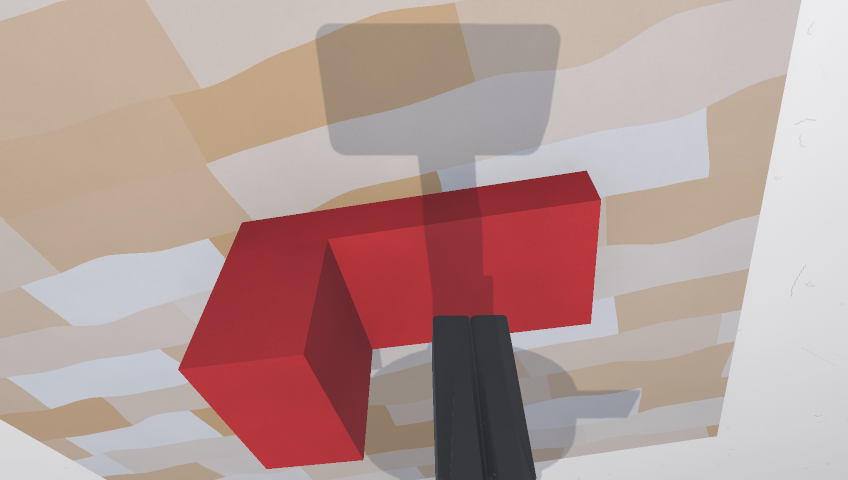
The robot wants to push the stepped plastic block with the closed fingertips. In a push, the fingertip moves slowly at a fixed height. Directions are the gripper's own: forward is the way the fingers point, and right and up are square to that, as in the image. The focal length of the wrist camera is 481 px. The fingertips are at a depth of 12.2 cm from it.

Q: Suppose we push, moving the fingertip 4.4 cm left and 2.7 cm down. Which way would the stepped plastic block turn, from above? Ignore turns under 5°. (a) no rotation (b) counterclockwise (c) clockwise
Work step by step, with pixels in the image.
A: The push goes from (467, 337) to (312, 397).
In the image, it goes mostly left.
The center of mass is at (371, 308). Projected to the push's height, it's at (364, 377).
The push's line passes through the center of mass.
Pushing left, through the center of mass, slides it with almost no turn.
Answer: a

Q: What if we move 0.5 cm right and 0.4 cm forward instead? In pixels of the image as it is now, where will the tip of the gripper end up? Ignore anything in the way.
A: (486, 324)

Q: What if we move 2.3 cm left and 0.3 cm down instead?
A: (378, 346)

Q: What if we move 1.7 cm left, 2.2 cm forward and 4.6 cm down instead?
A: (406, 369)

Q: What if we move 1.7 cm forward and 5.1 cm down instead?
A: (455, 389)

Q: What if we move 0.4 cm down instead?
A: (466, 346)

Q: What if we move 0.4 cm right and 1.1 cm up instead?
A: (485, 309)

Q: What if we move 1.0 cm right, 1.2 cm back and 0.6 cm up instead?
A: (519, 363)
